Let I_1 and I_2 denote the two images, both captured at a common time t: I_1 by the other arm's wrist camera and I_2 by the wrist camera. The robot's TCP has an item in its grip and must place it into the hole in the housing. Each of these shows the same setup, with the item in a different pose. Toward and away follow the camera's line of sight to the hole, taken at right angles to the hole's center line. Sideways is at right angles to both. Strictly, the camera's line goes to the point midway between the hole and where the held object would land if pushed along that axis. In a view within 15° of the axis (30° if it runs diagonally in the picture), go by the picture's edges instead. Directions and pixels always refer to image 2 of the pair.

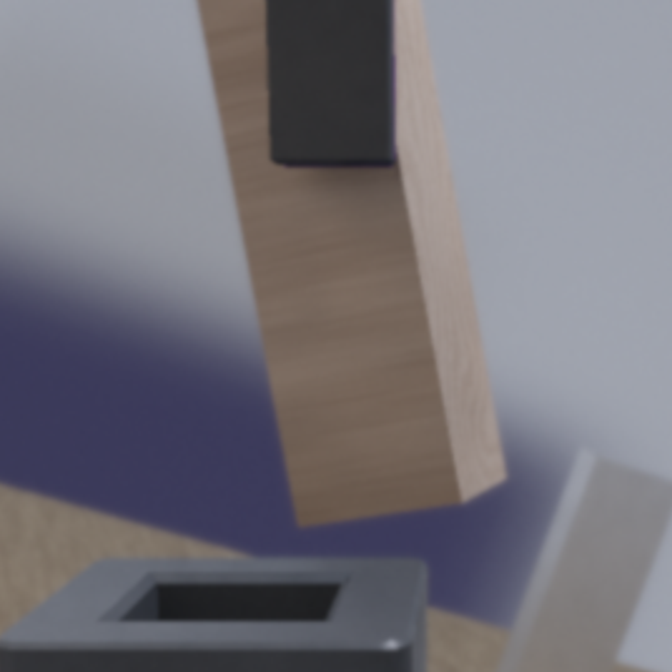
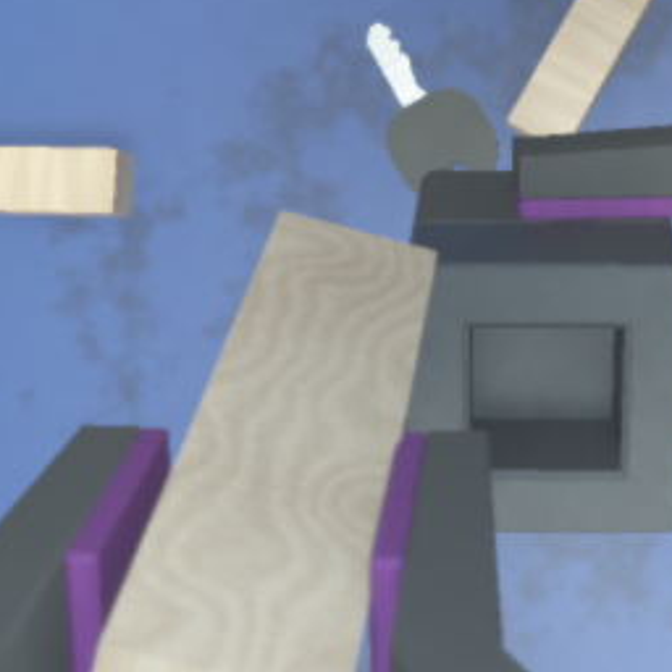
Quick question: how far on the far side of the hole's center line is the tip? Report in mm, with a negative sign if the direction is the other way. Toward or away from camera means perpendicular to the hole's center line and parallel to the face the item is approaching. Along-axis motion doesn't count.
-10.5

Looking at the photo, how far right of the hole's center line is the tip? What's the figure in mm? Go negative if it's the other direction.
-20.6
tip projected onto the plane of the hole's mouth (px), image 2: (345, 285)

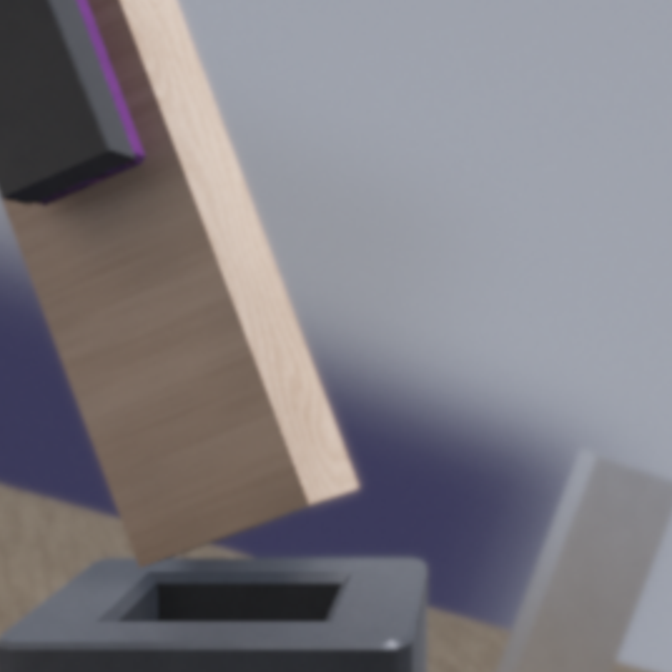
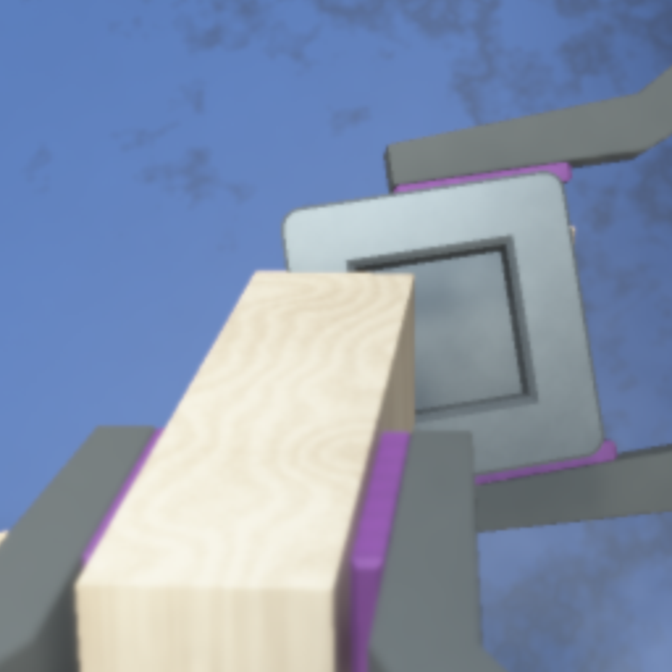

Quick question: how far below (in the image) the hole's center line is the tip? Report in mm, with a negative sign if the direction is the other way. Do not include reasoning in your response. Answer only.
1.6

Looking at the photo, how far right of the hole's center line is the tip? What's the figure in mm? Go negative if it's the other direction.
-10.1
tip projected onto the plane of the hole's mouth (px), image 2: (338, 347)

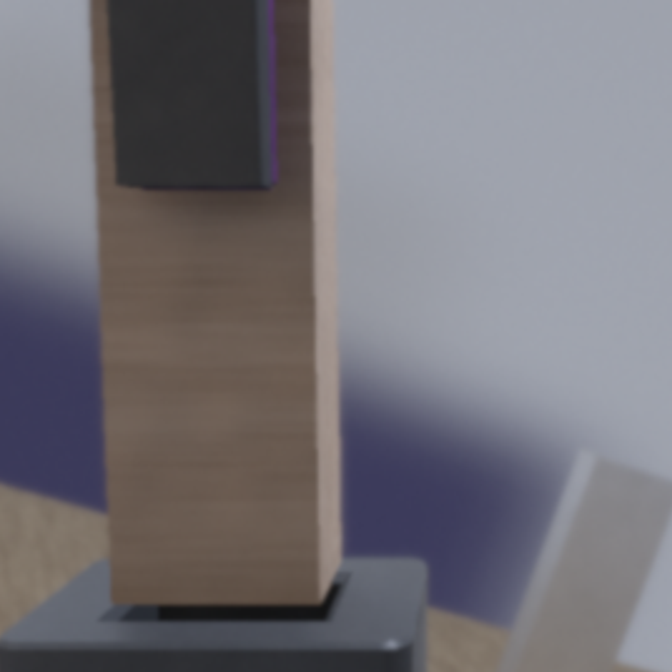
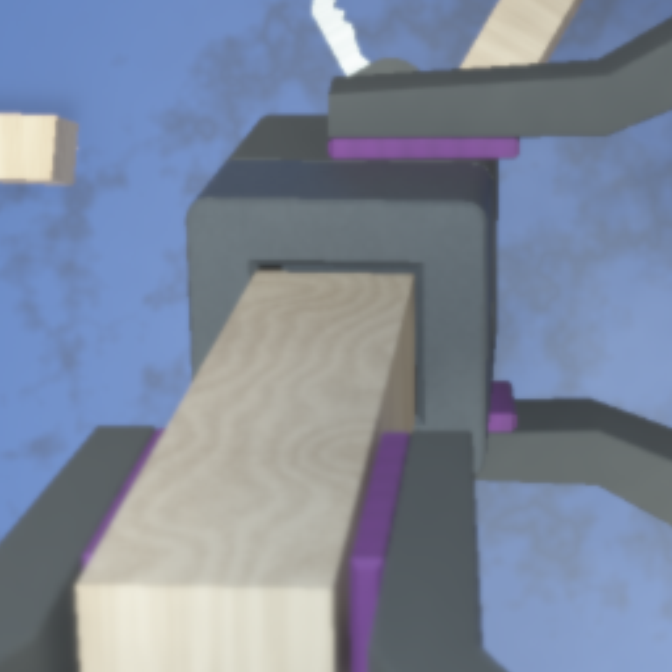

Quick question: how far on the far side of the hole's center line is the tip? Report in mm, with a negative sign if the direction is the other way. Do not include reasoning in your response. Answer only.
0.0

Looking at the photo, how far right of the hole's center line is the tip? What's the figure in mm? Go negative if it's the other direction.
0.0
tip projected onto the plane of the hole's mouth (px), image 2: (337, 343)

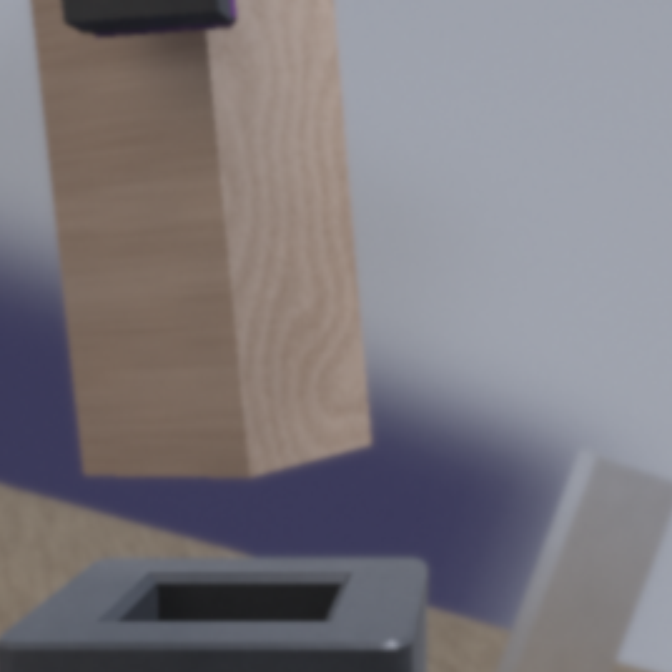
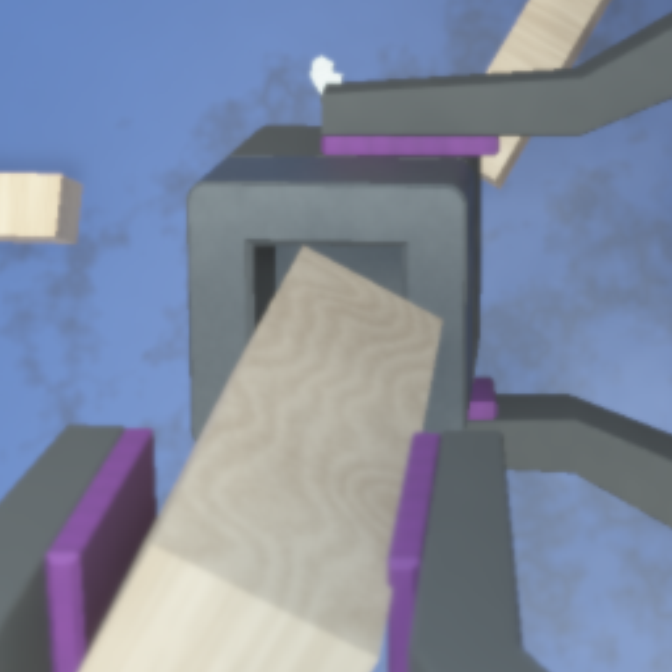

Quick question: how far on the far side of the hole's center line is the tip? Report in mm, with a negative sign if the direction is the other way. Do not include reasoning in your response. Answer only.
-1.5

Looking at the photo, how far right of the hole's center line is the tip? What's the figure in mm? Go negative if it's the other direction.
2.0
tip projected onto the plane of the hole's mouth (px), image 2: (350, 315)

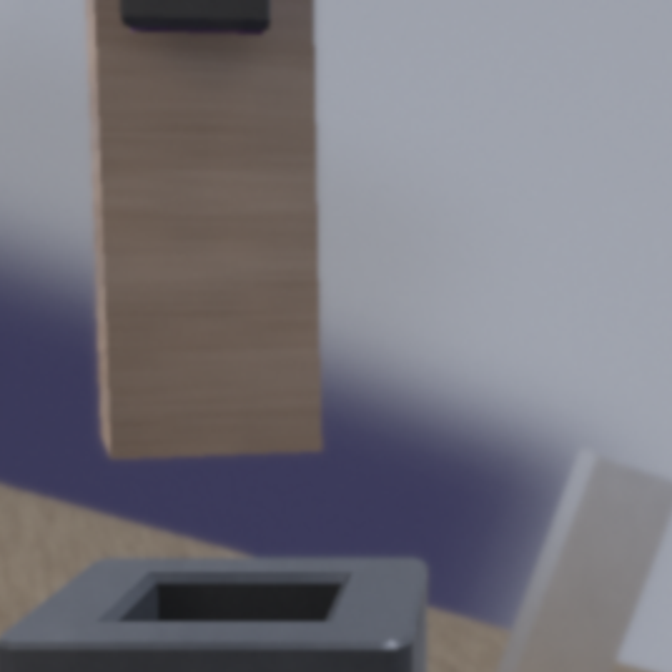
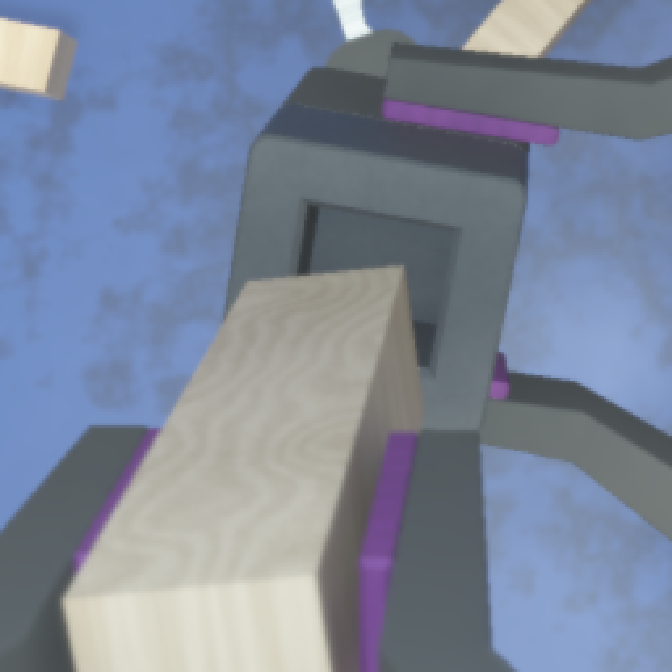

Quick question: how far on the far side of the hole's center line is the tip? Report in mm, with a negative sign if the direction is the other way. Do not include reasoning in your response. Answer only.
2.2

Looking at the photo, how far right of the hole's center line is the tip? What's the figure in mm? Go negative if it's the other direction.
-1.1
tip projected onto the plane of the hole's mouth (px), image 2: (351, 305)
